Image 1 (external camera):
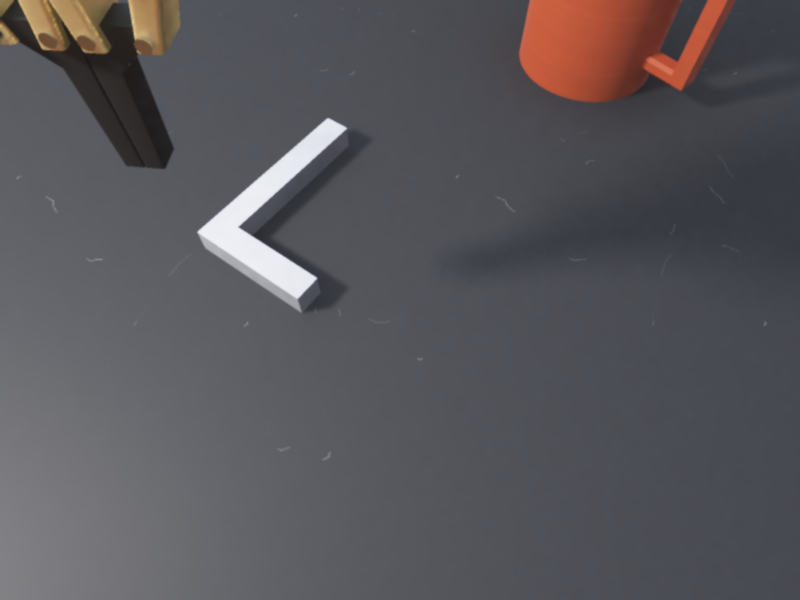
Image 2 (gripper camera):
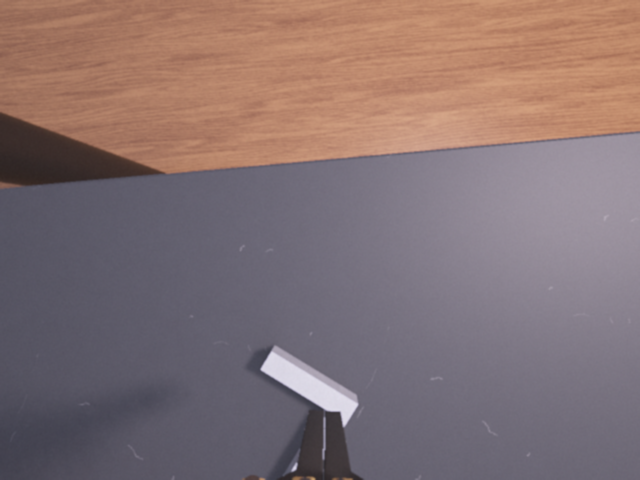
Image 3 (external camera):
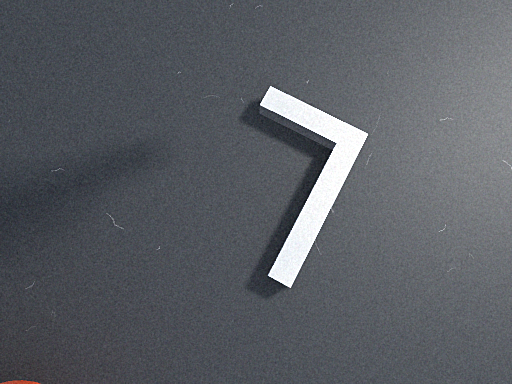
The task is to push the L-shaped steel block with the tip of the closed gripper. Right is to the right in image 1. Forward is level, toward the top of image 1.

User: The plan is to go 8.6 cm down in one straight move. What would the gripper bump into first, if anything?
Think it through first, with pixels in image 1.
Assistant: Path of the gripper's tip: (150, 156) to (220, 292)
Height above the table: 10.0 cm to 1.4 cm
Nothing is in the way.
Answer: Nothing
